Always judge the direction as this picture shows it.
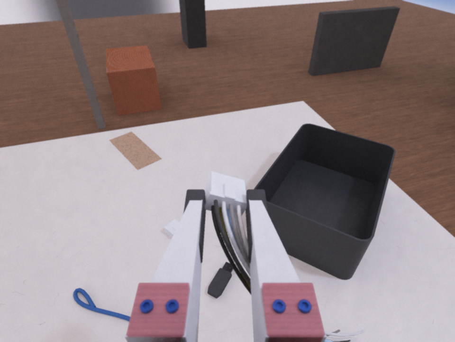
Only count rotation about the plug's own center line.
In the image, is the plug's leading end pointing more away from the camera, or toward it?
away

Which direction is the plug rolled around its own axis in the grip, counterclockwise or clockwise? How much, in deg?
20.6 degrees clockwise
